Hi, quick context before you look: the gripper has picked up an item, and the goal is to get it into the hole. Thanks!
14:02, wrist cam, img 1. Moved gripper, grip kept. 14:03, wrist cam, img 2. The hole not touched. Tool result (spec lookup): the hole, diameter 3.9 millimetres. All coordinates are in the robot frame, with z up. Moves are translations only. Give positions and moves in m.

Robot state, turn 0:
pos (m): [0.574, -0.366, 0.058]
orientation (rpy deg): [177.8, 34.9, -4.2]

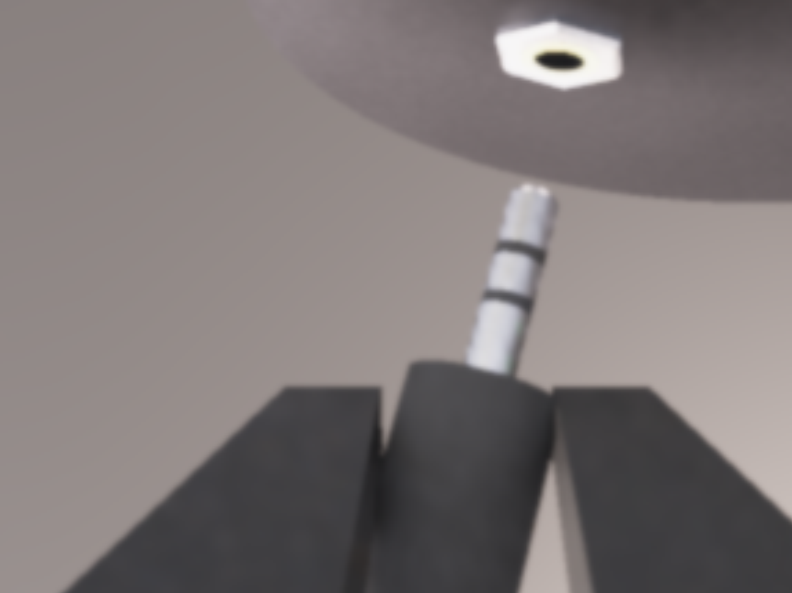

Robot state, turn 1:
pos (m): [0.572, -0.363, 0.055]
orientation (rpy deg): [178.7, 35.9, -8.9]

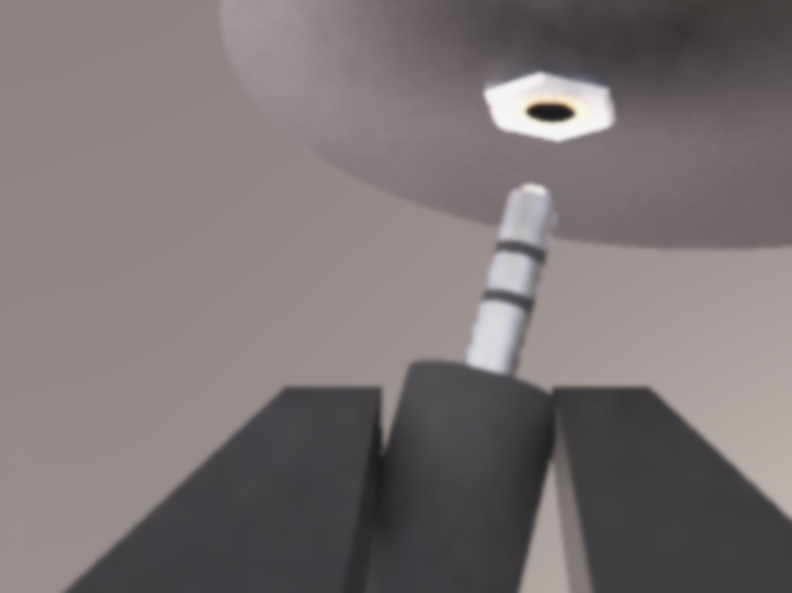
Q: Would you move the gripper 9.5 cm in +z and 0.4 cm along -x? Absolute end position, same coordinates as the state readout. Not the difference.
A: [0.568, -0.363, 0.150]
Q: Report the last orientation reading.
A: [178.7, 35.9, -8.9]
